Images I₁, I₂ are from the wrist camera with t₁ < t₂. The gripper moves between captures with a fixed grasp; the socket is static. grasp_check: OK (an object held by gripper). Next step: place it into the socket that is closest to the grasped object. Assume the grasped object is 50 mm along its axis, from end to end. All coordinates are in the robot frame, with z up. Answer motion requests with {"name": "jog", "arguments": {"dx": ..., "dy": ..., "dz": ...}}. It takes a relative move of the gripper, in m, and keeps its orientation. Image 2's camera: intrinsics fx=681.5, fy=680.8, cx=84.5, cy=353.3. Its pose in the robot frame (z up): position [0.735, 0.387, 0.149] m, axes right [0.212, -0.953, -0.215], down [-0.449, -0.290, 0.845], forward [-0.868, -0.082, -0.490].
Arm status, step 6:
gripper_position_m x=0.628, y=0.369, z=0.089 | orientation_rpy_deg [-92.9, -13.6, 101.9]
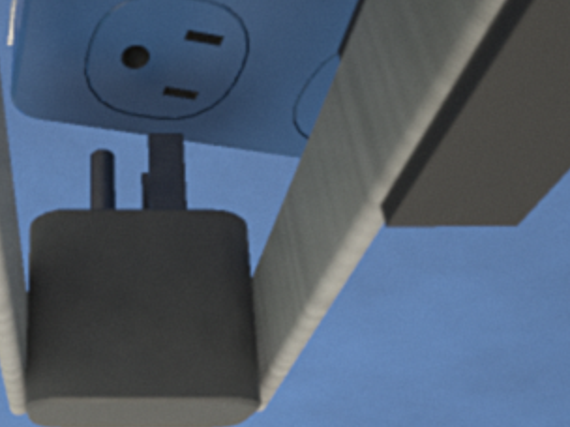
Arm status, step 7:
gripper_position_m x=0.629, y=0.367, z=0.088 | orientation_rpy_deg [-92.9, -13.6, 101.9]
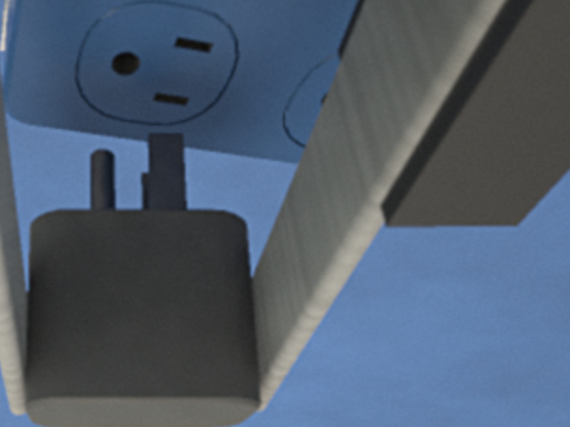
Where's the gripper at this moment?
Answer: x=0.629, y=0.367, z=0.088
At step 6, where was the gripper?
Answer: x=0.628, y=0.369, z=0.089
